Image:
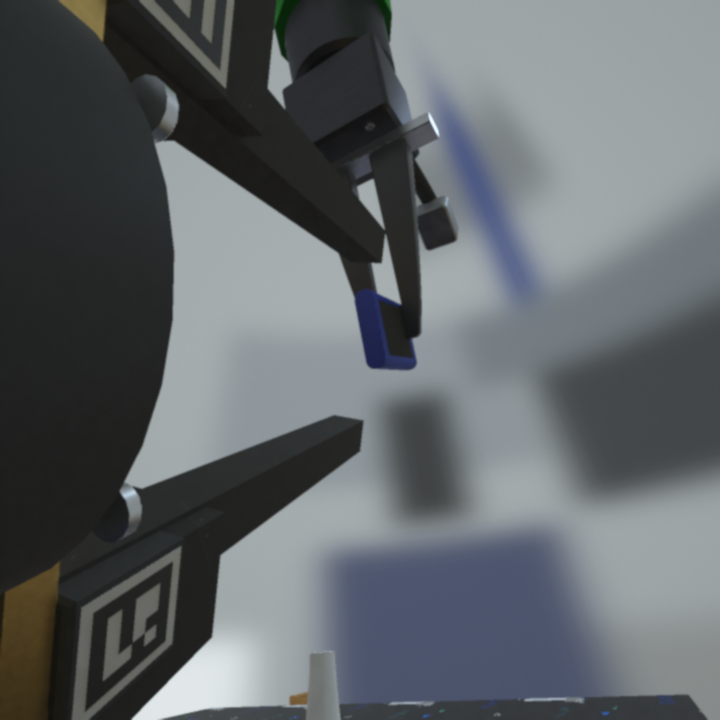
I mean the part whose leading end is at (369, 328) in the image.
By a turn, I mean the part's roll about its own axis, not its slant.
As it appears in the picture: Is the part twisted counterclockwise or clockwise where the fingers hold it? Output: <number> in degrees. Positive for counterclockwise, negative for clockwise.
0

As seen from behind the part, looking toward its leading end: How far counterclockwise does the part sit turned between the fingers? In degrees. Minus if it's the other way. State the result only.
0

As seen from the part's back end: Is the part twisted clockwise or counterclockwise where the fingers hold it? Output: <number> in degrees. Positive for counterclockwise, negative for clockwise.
0
